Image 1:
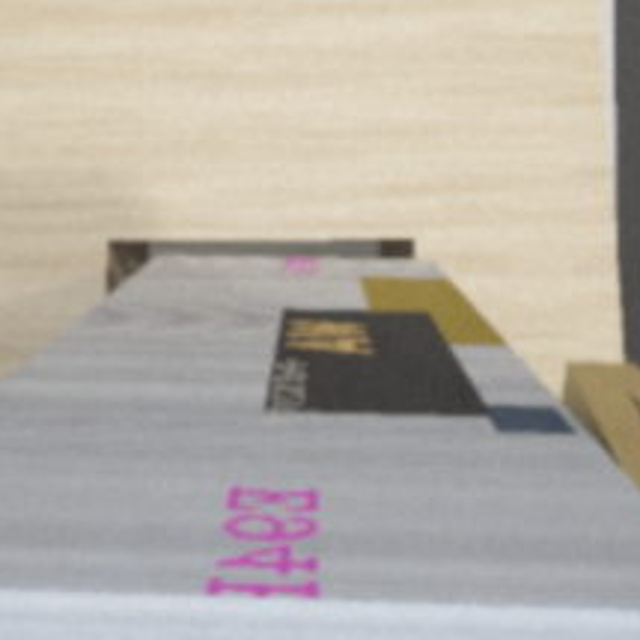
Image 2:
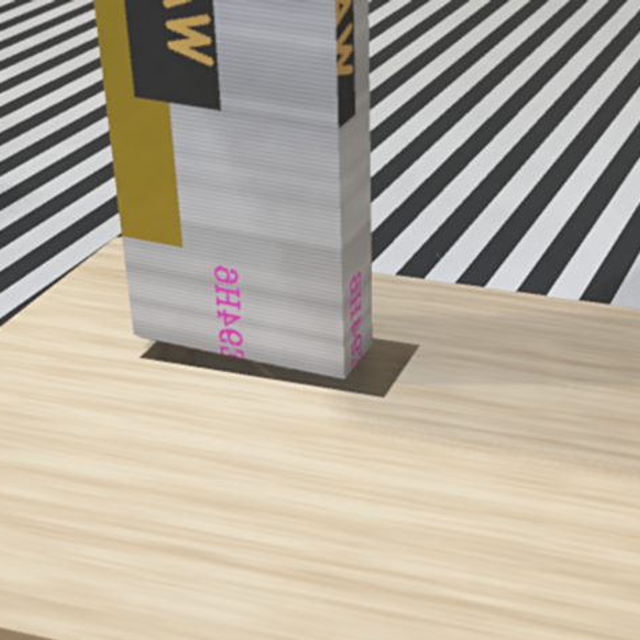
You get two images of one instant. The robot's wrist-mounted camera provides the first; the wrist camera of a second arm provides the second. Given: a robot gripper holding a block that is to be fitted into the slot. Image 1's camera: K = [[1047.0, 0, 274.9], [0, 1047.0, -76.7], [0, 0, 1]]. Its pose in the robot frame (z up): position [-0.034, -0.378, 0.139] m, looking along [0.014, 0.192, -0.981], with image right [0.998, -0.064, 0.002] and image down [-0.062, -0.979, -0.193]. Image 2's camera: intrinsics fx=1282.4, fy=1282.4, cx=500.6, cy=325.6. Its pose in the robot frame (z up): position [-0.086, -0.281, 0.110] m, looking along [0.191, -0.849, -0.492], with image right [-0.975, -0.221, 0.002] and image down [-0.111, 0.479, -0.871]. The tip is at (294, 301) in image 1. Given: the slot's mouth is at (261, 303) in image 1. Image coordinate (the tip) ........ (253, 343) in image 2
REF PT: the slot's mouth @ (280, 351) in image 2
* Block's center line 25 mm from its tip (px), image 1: (287, 361)
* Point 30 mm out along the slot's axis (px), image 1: (255, 381)
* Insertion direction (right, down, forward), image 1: [0.00, 0.19, 0.98]
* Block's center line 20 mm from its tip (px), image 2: (242, 175)
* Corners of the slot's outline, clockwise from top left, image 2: (138, 358), (188, 310), (420, 345), (384, 397)
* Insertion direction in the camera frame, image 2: [0.00, 0.87, 0.49]
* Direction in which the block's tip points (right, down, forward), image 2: [-0.04, 0.86, 0.50]
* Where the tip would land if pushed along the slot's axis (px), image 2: (254, 348)
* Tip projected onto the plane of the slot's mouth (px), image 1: (294, 300)
